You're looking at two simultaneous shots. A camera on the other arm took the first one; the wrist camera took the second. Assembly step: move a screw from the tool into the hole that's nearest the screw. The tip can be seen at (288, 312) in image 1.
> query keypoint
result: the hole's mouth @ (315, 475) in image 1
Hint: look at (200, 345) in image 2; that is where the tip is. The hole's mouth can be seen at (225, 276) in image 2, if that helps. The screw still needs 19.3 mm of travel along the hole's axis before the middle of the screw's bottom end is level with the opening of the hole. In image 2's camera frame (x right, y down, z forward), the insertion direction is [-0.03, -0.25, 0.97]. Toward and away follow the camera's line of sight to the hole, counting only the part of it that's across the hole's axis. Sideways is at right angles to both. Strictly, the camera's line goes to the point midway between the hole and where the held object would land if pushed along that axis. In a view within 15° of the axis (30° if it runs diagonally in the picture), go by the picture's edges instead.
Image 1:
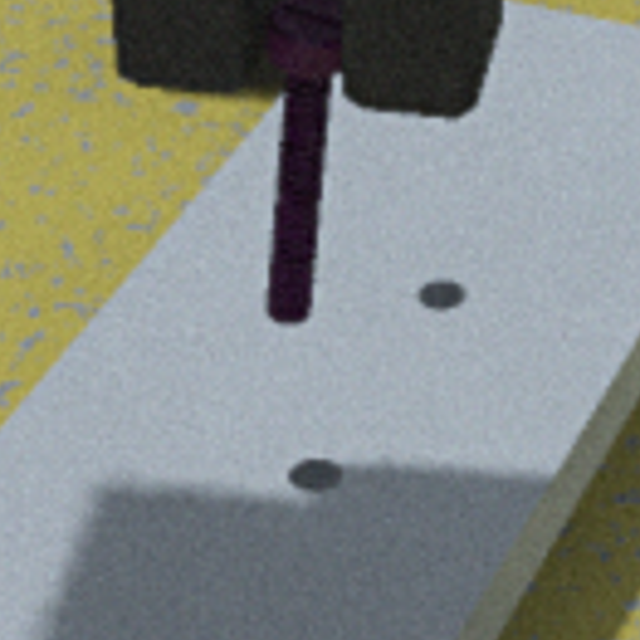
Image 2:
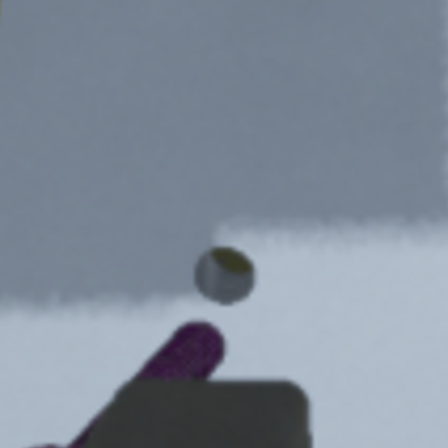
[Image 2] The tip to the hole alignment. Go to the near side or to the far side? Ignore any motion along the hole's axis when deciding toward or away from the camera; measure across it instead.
far side

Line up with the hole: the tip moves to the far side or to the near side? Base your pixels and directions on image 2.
far side

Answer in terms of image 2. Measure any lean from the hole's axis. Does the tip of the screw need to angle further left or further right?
Further left
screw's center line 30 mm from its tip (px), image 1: (313, 27)
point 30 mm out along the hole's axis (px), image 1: (298, 202)
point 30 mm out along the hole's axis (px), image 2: (157, 428)
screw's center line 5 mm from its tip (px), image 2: (178, 369)
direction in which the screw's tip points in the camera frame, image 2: [0.10, -0.22, 0.97]
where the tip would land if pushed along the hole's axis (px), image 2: (238, 256)
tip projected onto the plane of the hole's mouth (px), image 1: (299, 485)

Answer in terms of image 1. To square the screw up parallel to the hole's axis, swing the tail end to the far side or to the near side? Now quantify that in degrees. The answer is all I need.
far side, 3°
